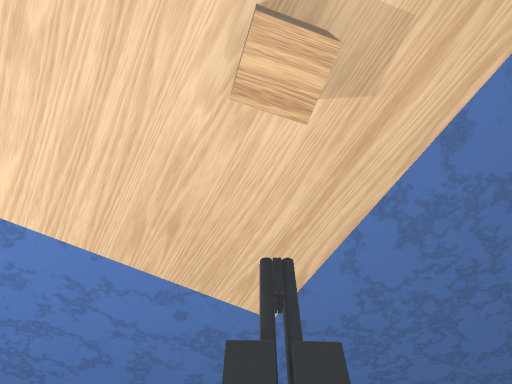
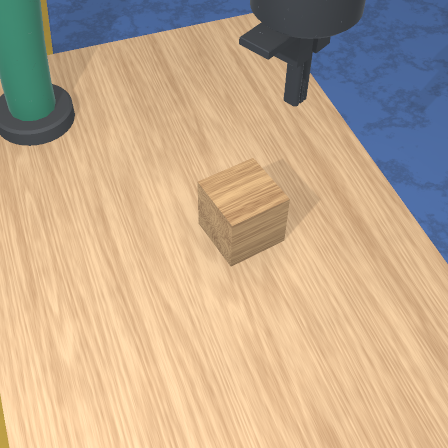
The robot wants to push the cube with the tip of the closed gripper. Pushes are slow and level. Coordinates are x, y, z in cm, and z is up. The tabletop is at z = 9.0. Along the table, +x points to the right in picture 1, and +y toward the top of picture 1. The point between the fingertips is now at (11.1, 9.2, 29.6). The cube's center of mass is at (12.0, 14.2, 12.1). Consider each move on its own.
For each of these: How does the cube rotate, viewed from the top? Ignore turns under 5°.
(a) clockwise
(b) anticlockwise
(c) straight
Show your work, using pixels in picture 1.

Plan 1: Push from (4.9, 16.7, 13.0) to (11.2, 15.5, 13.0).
Center of mass: (281, 63)
Path: (185, 29) to (270, 47)
Looking along the push, its line passes 1.1 cm left of the center of mass.
Pushing on the left turns it clockwise.
Answer: a

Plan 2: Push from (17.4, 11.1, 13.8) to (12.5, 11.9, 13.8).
Center of mass: (281, 63)
Path: (347, 109) to (286, 98)
Looking along the push, its line passes 2.2 cm left of the center of mass.
Pushing on the left turns it clockwise.
Answer: a
